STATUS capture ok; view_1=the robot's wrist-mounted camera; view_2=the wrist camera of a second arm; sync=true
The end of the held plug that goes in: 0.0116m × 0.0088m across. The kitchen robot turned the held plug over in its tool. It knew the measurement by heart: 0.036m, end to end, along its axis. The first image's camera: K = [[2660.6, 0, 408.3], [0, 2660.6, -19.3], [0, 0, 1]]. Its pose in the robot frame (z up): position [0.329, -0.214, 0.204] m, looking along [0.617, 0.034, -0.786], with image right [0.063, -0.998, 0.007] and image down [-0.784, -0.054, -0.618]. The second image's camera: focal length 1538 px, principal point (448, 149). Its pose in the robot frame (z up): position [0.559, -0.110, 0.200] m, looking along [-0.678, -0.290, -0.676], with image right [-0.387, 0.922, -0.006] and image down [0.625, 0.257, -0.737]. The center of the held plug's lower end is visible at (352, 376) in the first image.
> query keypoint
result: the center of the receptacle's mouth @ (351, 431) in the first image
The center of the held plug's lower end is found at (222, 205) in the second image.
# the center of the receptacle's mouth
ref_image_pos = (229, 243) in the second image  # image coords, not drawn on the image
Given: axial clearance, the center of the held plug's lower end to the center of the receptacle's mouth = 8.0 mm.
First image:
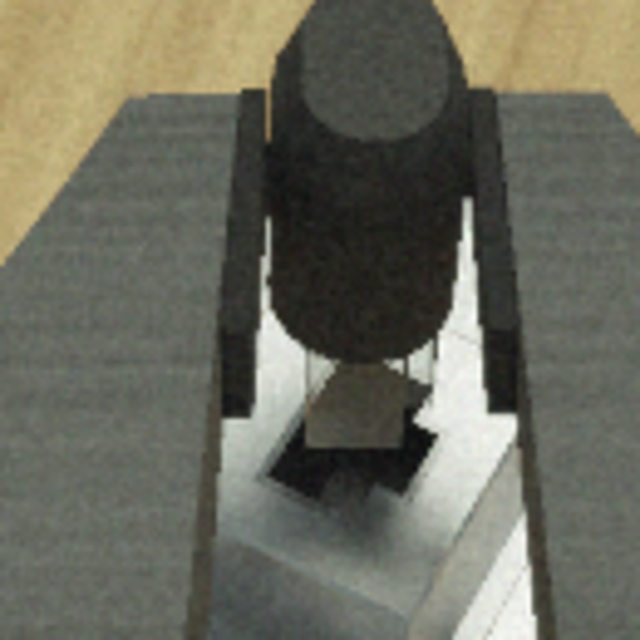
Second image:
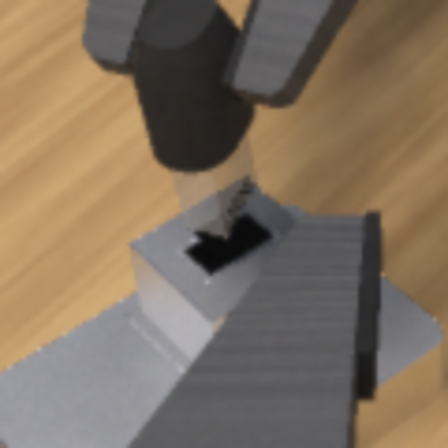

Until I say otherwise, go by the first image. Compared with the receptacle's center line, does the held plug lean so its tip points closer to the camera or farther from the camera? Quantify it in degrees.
closer, 2°

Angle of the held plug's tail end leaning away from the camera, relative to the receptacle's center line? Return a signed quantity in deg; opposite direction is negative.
+2

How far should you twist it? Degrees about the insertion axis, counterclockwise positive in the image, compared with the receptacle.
-29

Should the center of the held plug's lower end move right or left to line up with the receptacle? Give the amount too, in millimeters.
left, 0.2 mm

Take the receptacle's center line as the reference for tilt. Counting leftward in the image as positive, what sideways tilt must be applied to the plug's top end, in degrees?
3°

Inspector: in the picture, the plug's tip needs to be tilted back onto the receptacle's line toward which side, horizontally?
Right
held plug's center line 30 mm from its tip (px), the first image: (370, 116)
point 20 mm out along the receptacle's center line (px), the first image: (348, 286)
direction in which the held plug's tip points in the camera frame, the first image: [-0.05, 0.65, 0.76]
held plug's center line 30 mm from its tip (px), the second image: (186, 51)
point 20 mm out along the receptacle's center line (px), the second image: (214, 146)
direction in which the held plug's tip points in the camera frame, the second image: [0.06, 0.72, 0.69]
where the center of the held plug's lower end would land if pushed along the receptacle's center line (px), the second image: (228, 243)
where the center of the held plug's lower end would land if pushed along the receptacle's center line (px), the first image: (353, 432)

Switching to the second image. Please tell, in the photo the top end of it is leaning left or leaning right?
left

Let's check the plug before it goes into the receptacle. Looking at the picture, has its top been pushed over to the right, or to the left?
Left
